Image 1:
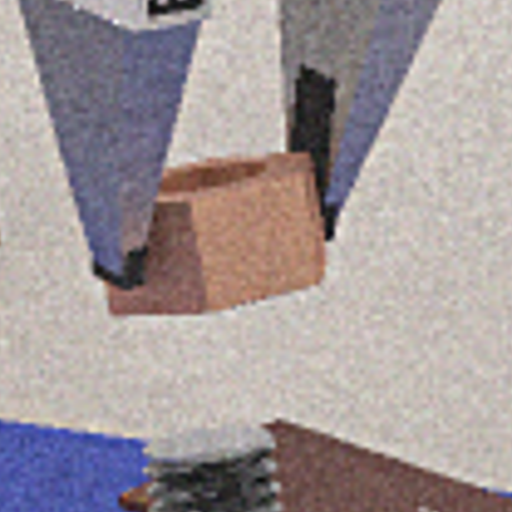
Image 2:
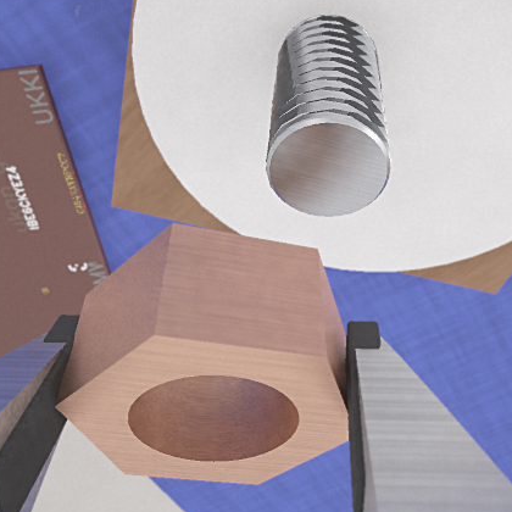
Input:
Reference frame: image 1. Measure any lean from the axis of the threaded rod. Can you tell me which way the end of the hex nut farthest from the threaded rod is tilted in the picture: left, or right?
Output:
Left
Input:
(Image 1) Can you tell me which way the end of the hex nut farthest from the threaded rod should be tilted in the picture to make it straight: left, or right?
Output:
Right
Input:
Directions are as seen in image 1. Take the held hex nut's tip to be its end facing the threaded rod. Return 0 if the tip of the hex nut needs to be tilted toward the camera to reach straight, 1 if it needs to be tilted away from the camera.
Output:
0
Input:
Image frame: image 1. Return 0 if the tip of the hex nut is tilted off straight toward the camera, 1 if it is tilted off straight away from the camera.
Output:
1
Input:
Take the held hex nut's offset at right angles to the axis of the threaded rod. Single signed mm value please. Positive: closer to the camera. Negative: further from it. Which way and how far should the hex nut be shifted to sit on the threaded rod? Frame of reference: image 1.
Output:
21.0
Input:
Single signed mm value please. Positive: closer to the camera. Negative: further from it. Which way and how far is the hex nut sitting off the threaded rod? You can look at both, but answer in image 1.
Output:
-21.0
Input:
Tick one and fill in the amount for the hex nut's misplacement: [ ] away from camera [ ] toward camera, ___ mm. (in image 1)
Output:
Away from camera, 21.0 mm
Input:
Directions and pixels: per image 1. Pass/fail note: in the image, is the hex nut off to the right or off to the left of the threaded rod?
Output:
Off to the right
